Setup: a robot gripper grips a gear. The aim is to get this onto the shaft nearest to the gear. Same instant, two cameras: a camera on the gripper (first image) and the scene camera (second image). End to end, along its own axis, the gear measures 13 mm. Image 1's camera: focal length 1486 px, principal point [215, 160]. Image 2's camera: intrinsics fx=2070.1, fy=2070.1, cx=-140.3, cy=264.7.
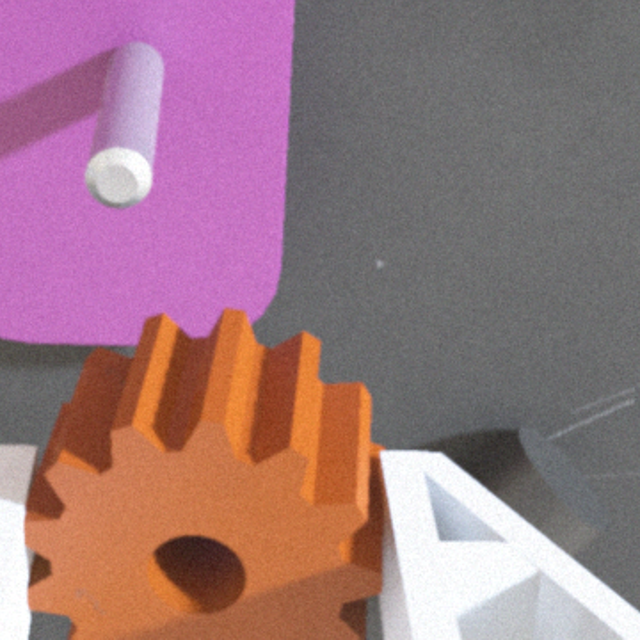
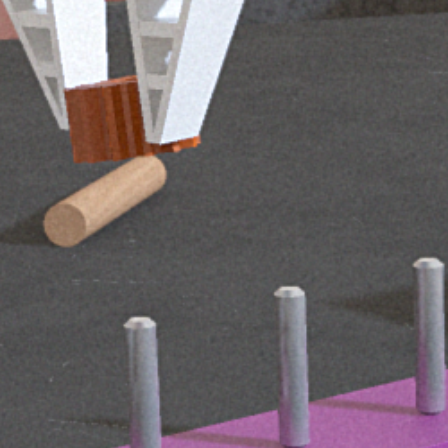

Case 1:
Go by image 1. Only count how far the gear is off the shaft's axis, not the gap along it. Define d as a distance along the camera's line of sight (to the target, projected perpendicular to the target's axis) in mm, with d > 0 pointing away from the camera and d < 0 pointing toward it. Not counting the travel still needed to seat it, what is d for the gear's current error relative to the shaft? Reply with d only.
4.9
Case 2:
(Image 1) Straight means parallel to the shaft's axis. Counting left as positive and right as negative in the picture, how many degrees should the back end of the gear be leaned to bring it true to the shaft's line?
-6°
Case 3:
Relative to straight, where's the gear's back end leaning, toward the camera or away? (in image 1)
It's leaning away from the camera.
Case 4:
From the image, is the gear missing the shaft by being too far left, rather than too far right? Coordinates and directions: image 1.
No
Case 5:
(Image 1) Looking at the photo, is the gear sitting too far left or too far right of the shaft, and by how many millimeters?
Too far right, 9.8 mm
